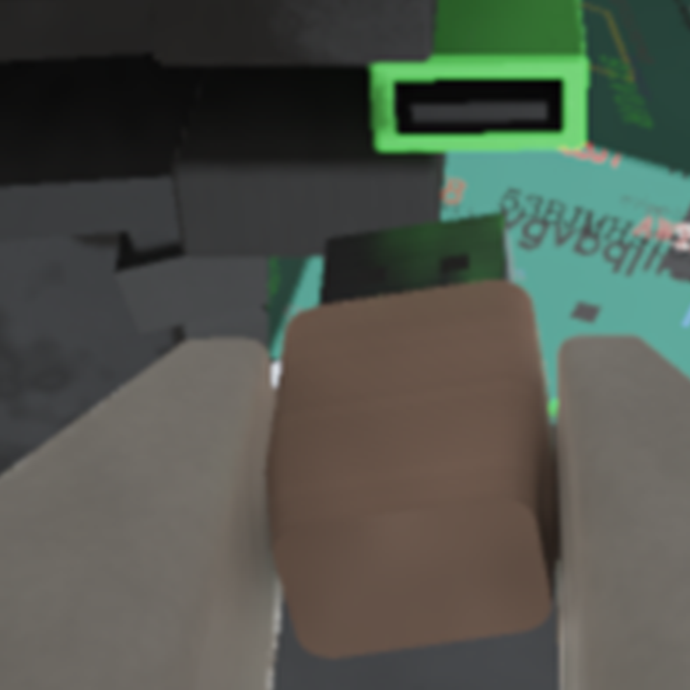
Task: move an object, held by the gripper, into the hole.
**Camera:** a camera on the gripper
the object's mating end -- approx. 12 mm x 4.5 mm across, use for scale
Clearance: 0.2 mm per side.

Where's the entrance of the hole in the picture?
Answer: (478, 106)

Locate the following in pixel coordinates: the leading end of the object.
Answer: (420, 251)

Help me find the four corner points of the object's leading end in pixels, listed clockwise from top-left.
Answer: (324, 236), (503, 209), (514, 265), (338, 292)

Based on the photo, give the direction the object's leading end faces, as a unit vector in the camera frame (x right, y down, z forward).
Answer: [-0.03, -0.49, 0.87]

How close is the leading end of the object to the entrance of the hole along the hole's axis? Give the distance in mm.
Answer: 11.8 mm

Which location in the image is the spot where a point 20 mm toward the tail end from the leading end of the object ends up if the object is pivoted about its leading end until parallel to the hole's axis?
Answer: (407, 458)

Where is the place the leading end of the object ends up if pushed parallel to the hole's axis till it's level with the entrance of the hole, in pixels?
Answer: (425, 157)

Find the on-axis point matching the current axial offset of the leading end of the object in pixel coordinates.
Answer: (478, 197)

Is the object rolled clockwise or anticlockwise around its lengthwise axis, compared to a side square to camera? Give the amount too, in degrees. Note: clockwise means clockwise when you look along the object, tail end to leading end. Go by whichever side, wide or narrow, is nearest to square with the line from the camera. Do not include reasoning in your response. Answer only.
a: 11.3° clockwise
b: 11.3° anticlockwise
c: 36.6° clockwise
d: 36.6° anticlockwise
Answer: b

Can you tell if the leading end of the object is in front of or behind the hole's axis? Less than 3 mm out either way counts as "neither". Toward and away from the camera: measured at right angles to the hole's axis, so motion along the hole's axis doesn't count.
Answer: behind

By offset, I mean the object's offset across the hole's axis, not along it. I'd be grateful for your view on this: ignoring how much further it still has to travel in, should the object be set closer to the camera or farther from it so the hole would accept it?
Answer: closer

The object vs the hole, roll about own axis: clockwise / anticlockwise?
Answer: anticlockwise

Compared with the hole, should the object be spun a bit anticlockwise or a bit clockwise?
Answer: clockwise

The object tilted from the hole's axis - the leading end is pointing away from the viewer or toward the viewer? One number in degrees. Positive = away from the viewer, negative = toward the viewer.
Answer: 3.2

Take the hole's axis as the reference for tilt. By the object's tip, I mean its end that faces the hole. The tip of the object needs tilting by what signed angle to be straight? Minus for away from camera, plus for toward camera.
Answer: +3.2°

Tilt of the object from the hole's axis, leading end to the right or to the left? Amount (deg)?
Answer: 1.4° left

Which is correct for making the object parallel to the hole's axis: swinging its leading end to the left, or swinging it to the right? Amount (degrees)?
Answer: 1.4° right

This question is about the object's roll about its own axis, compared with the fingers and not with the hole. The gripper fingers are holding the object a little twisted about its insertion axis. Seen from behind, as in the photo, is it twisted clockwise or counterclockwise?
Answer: Counterclockwise

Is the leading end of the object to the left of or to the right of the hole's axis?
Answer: left

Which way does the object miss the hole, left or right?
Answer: left
